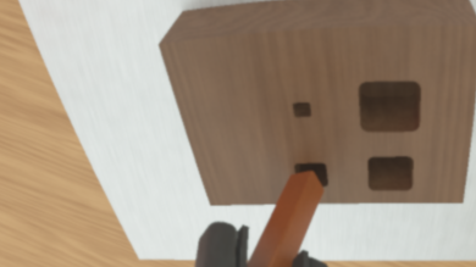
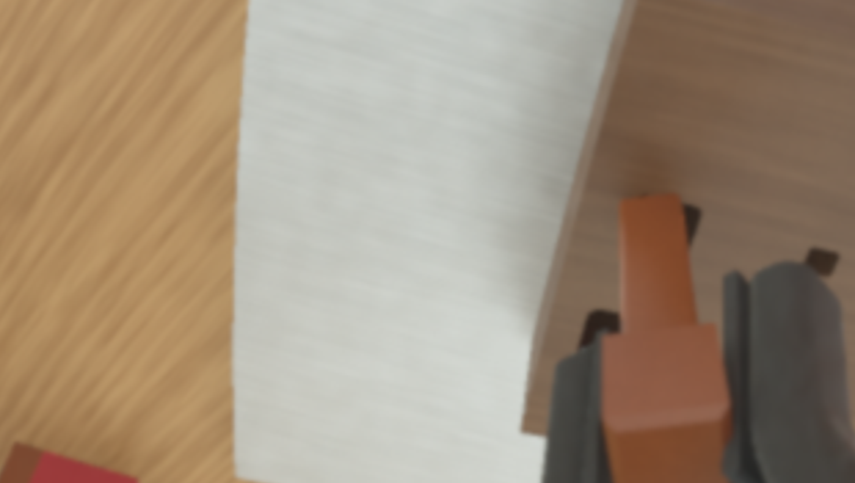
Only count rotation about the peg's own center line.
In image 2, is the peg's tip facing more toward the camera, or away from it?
away
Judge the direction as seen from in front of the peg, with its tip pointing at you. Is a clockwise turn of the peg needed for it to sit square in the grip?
yes
